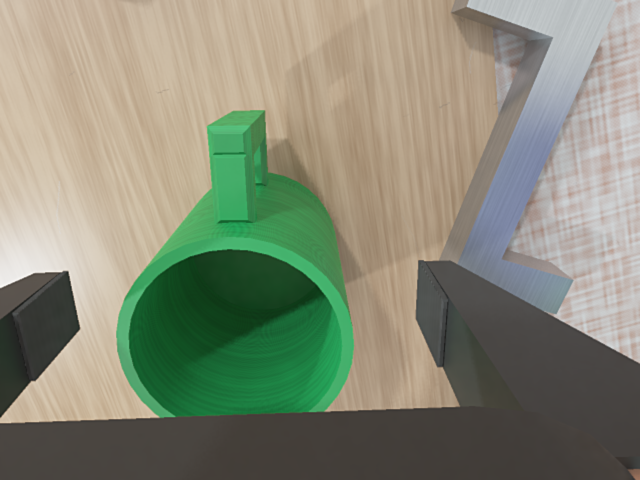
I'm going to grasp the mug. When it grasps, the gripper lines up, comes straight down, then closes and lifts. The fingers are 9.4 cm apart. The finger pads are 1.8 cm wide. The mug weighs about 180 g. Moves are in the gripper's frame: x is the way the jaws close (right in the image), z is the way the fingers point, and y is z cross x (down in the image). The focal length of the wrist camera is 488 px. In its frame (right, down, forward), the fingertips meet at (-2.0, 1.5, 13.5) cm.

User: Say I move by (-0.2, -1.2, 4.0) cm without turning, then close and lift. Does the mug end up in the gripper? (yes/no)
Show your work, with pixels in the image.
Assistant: Open fingertips: (114, 216) and (386, 209)
Their height above the table: 4.8 cm
Way in: clear.
The fingers overlap it by 3.9 cm from their tips.
Width at the pads: 5.1 cm
Once gripped, the pads press on it head-on.
Weight: about 180 g
Center of mass: (252, 264), 2.2 cm horizontally from the middle of where it's gripped
The pads can hold that.
Answer: yes

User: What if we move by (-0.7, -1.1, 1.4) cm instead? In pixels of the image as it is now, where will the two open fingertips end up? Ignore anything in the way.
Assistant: (67, 246) and (386, 237)
